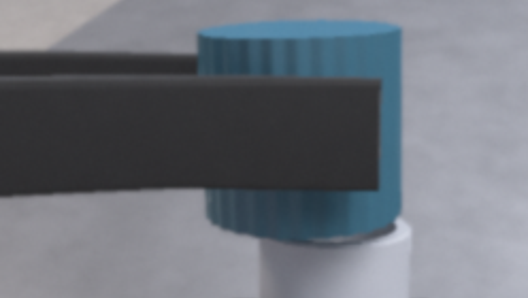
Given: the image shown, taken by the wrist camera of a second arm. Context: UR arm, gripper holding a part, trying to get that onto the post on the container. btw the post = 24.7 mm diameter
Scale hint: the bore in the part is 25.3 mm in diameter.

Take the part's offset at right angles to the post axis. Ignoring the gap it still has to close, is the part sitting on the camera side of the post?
Yes

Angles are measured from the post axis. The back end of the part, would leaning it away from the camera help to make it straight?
Yes

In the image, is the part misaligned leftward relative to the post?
Yes

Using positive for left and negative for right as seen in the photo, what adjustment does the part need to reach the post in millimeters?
-4.9 mm
